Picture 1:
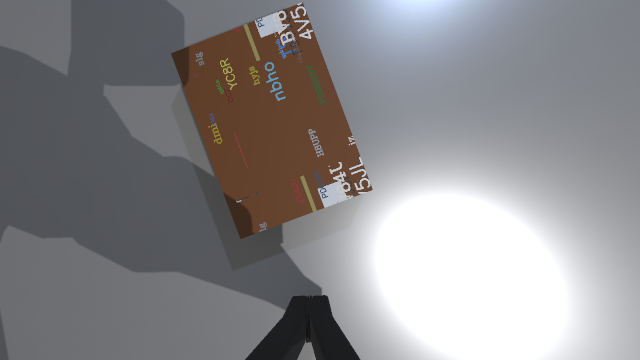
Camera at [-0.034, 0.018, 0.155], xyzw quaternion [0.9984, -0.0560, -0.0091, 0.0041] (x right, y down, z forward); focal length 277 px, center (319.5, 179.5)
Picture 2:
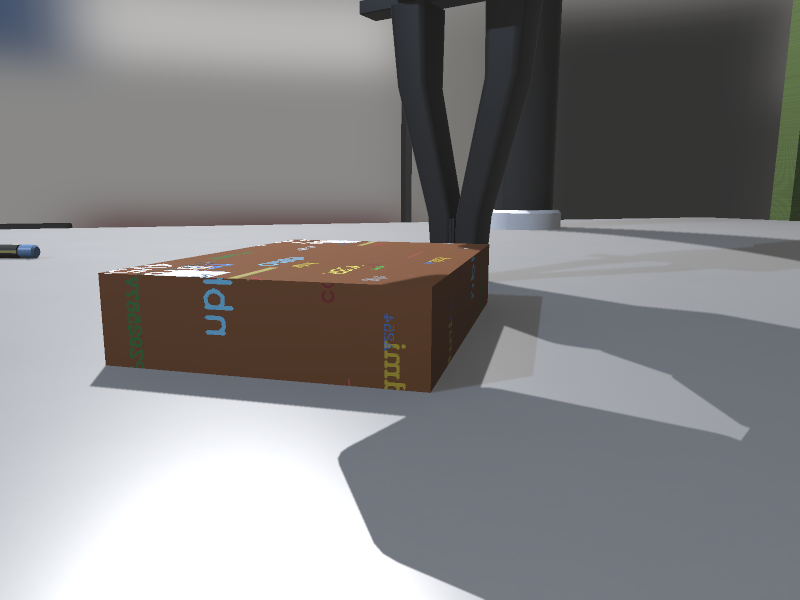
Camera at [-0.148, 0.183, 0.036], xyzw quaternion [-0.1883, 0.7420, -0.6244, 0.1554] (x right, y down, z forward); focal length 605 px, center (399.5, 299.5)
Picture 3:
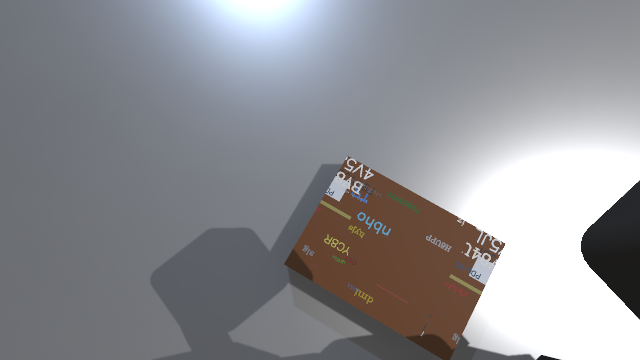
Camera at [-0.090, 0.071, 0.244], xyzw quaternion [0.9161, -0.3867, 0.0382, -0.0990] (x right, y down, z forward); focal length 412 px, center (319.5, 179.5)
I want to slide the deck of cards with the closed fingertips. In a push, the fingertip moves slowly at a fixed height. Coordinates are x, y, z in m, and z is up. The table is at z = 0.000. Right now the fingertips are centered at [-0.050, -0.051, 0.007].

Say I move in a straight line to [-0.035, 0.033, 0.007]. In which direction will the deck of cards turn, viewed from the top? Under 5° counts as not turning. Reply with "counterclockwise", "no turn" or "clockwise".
counterclockwise

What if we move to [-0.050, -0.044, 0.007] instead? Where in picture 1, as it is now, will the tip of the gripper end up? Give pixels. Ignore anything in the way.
[308, 295]

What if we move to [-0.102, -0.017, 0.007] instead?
[207, 256]
